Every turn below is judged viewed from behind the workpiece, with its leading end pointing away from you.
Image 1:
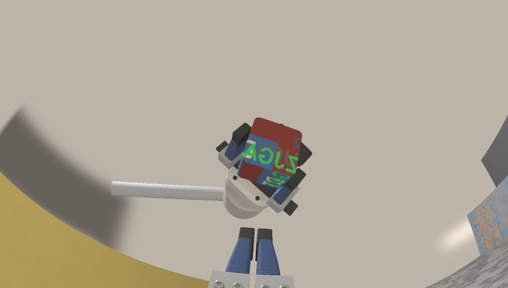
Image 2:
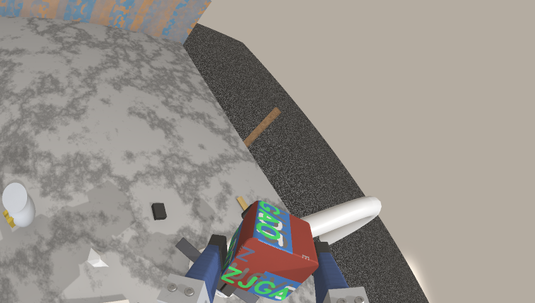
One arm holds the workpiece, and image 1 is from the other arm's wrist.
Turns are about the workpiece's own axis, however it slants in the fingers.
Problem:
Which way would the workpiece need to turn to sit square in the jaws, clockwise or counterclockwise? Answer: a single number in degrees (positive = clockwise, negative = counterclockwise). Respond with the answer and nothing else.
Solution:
-26
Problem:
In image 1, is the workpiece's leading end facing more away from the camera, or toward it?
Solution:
Toward
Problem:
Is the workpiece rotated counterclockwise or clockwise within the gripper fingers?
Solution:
Clockwise
